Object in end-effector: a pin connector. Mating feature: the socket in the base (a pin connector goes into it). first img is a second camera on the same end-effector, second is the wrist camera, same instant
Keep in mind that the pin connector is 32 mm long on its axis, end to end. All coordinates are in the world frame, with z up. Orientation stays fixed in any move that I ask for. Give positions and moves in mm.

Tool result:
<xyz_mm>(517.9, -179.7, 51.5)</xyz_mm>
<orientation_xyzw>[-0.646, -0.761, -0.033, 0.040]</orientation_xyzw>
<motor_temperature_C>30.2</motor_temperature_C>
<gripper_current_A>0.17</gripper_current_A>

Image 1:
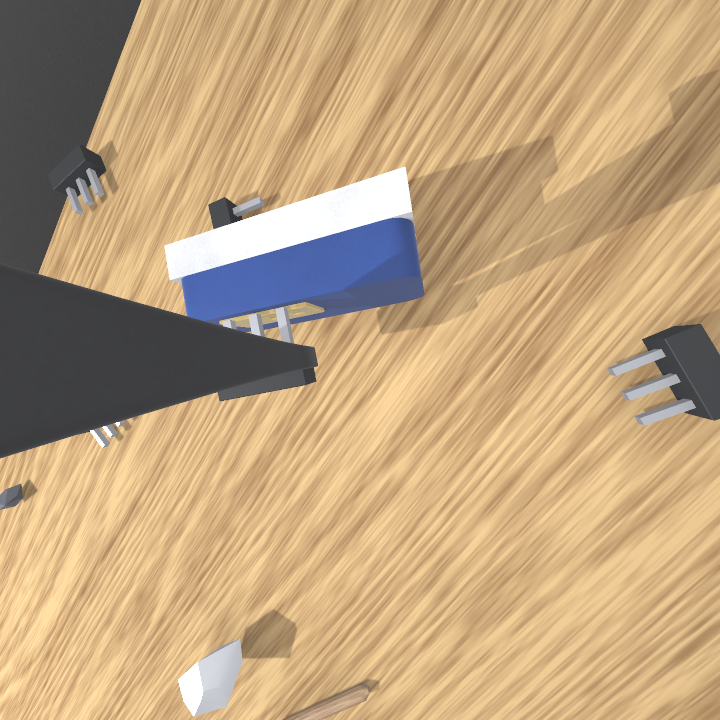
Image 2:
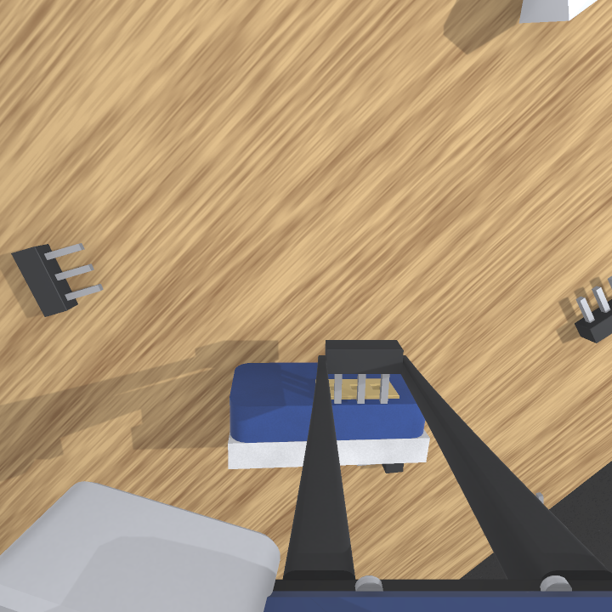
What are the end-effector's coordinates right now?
(517.9, -179.7, 51.5)

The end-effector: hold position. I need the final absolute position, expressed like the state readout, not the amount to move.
(517.9, -179.7, 51.5)
